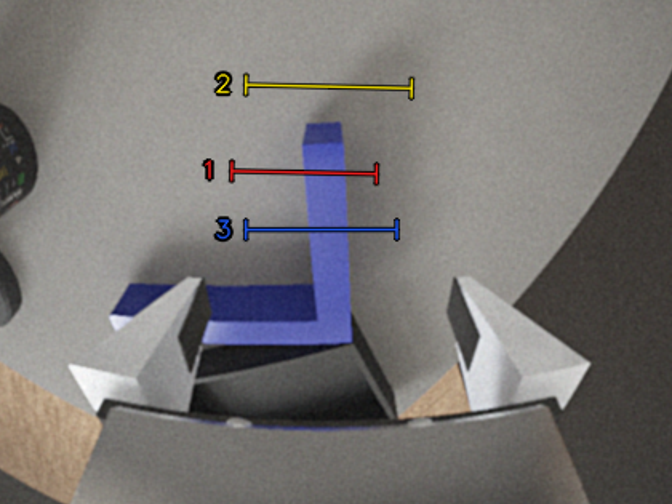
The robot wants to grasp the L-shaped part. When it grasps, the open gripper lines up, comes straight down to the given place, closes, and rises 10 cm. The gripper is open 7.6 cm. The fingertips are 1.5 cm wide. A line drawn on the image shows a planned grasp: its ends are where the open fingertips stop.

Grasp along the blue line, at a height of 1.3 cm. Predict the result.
It's held firmly, and lifts cleanly.
